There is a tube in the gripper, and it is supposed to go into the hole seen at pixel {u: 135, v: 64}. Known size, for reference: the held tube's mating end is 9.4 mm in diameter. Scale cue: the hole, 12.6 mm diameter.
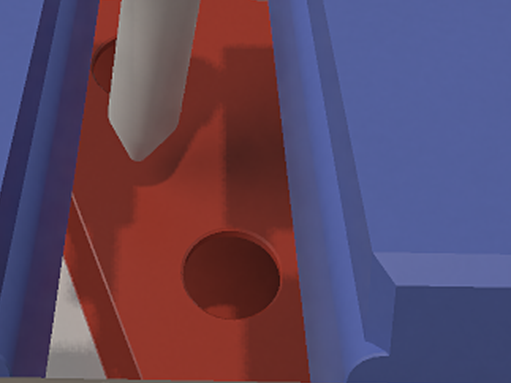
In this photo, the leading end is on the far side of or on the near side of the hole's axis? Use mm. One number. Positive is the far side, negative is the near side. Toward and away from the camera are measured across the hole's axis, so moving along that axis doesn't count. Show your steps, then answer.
Leading end at (137, 154), hole at (135, 64)
Gap along the axis ≈ 4.7 mm
Pushed straight in, it lands at (138, 175)
Its miss has a component of 110.3 px to the near side
Scale that way ≈ 5.64 px/mm
Offset = 110.3 / 5.64 = 19.6 mm
Answer: -19.6
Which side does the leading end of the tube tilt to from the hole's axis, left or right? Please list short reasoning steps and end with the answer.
Leading end at (137, 154)
20 mm back along its center line: (152, 53)
If it were straight, that would be at (136, 56)
The difference has a component of 16.5 px right
At about 8.02 px/mm, that's 16.5 / 8.02 = 2.1 mm
Its back end leans asin(2.1 / 20) = 6° that way, so its leading end points left
Answer: left
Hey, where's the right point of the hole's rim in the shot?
(177, 63)
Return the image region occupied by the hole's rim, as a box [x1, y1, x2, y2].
[93, 33, 177, 98]
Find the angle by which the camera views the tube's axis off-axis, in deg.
38°
